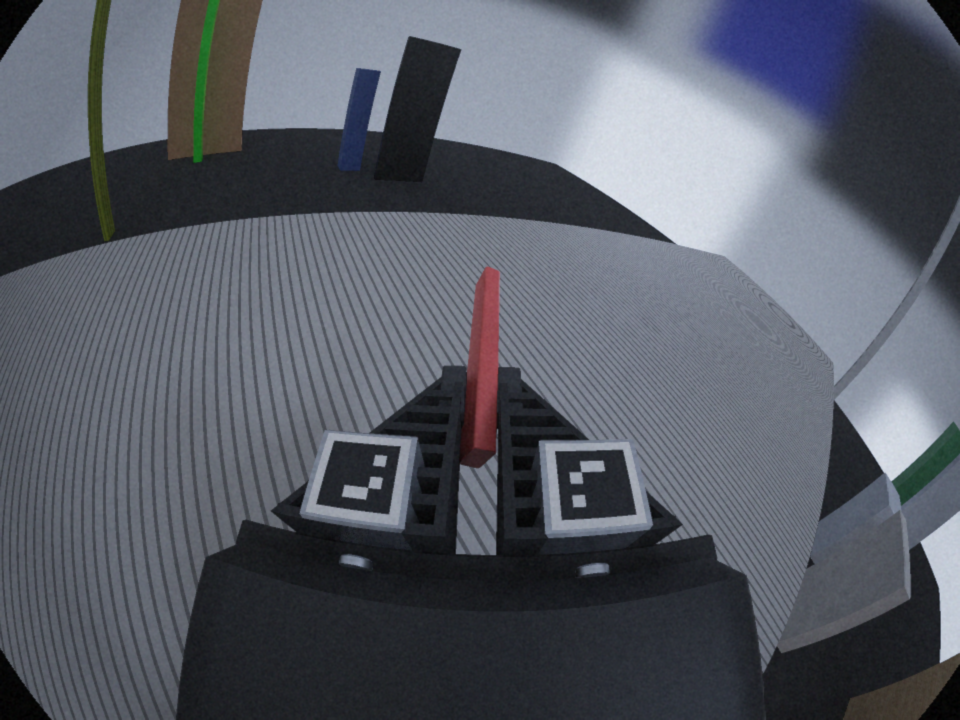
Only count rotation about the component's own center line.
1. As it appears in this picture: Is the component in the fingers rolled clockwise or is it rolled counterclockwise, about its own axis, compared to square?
Clockwise
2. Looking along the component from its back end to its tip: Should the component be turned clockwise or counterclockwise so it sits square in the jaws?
Counterclockwise
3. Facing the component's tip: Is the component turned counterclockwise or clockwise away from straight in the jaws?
Counterclockwise
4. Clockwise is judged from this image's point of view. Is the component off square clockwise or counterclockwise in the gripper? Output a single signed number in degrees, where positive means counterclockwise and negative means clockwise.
-23
